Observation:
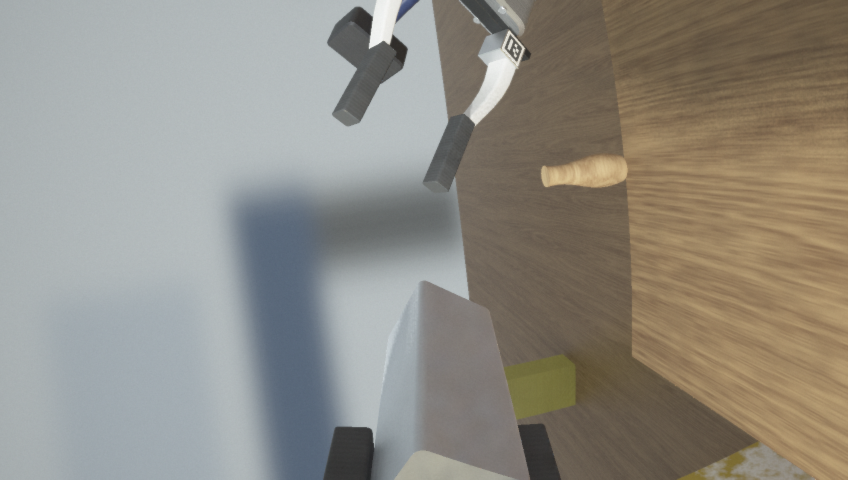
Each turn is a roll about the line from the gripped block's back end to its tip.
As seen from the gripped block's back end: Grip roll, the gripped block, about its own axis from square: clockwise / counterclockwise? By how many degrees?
clockwise, 27°
